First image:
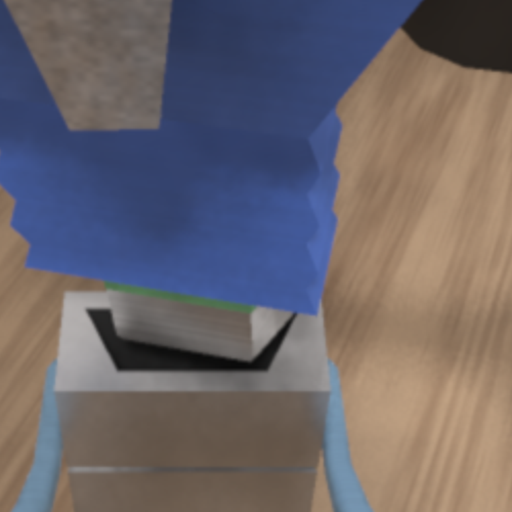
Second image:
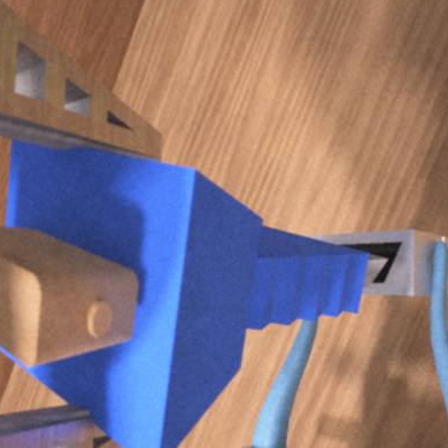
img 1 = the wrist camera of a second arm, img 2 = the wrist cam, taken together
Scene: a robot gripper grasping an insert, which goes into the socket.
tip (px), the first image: (193, 324)
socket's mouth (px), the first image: (192, 339)
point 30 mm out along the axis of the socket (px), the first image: (192, 167)
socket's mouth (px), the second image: (350, 263)
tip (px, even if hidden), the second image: (344, 262)
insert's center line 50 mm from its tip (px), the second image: (193, 271)
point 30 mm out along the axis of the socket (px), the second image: (281, 256)
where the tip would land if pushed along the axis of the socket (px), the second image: (351, 263)
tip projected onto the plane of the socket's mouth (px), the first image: (193, 339)

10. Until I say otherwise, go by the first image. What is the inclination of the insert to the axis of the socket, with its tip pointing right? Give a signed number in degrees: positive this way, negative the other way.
4

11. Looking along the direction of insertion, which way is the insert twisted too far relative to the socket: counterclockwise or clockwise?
clockwise

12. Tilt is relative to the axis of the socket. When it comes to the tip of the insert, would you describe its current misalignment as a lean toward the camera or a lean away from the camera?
Away
